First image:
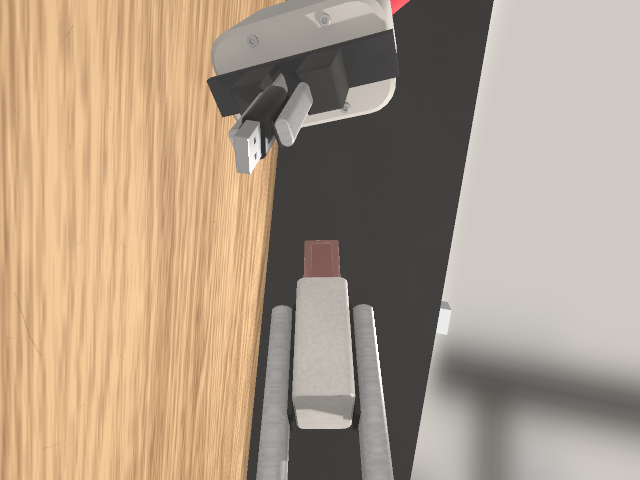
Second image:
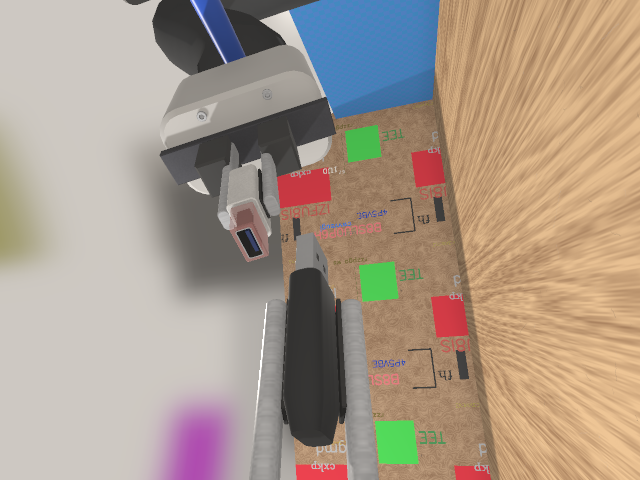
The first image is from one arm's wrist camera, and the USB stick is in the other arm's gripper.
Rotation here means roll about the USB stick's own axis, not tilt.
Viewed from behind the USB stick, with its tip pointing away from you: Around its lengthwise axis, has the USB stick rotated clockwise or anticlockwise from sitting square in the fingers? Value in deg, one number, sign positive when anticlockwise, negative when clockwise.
19.4
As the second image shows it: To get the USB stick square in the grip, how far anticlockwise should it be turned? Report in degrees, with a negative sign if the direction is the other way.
-19.4
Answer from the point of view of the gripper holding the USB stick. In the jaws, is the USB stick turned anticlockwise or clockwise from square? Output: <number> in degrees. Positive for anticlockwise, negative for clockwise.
19.4
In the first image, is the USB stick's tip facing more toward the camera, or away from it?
toward
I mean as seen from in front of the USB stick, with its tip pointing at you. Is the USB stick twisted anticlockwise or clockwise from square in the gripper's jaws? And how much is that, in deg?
19.4° clockwise
